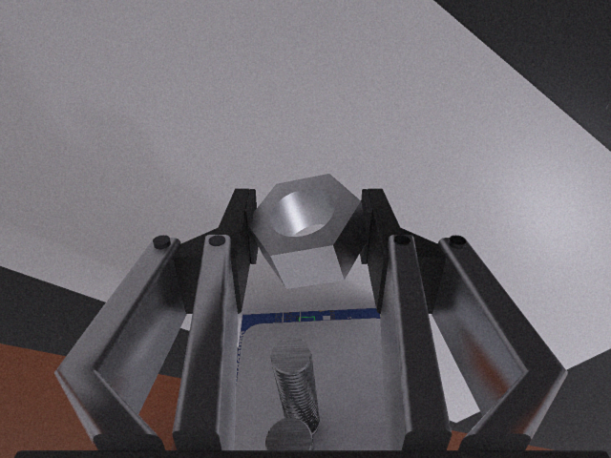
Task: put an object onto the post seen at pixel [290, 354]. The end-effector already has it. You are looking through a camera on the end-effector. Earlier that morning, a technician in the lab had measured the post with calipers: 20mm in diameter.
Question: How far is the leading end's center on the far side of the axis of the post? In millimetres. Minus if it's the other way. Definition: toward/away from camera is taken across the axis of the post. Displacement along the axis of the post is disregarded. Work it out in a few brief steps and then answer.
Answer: Leading end at [314, 246], post at [290, 354]
Gap along the axis ≈ 76.9 mm
Pushed straight on, it lands at [325, 365]
Its miss has a component of 15.9 px nearer to the camera
Scale that way ≈ 1.93 px/mm
Offset = 15.9 / 1.93 = 8.2 mm
Answer: -8.2

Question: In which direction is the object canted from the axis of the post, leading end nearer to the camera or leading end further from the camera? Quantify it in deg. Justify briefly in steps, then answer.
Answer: Leading end at [314, 246]
10 mm back along its center line: [307, 226]
If it were straight, that would be at [312, 224]
The difference has a component of 0.8 px nearer to the camera
At about 2.08 px/mm, that's 0.8 / 2.08 = 0.4 mm
Its tail end leans asin(0.4 / 10) = 2° that way, so its leading end points further from the camera
Answer: Further, 2°

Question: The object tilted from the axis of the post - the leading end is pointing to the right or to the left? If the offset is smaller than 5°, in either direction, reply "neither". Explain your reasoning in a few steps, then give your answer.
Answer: Leading end at [314, 246]
10 mm back along its center line: [307, 226]
If it were straight, that would be at [312, 224]
The difference has a component of 5.7 px to the left
At about 3.1 px/mm, that's 5.7 / 3.1 = 1.8 mm
Its tail end leans asin(1.8 / 10) = 10° that way, so its leading end points to the right
Answer: Right

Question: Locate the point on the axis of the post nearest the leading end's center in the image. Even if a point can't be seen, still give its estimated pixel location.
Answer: [269, 236]
